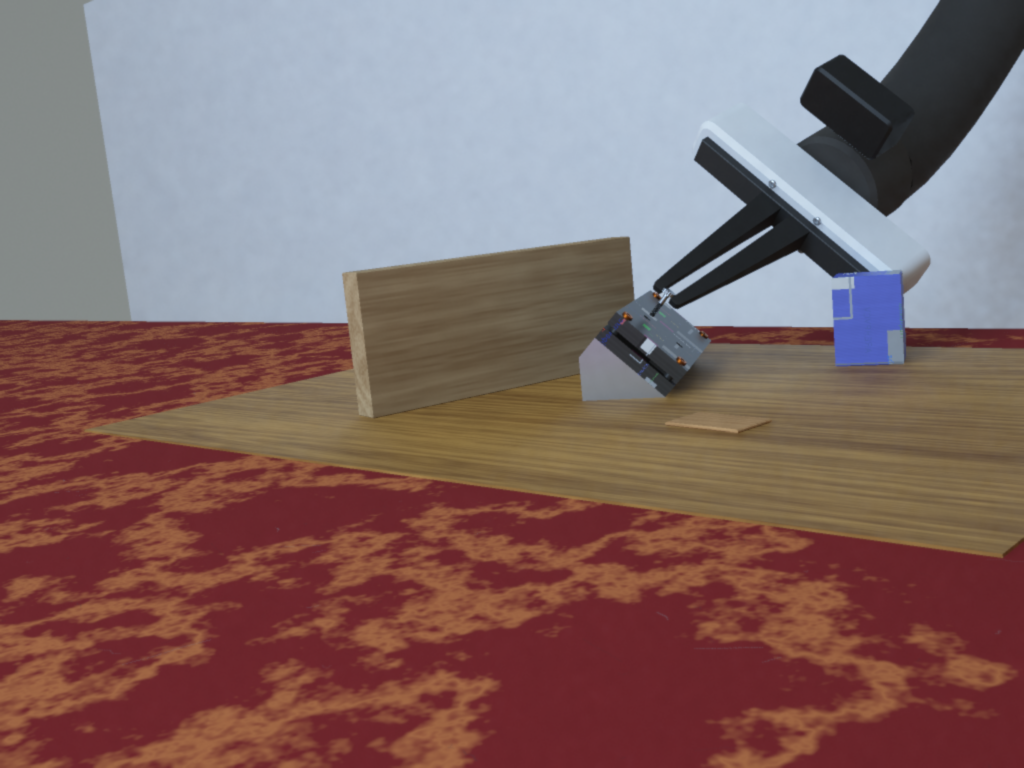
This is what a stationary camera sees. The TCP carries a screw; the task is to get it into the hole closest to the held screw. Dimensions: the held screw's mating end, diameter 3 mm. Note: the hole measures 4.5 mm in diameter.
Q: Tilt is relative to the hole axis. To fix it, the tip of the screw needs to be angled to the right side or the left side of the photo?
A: It needs to be angled to the left side.

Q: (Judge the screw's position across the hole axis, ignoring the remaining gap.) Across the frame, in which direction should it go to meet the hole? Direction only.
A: left
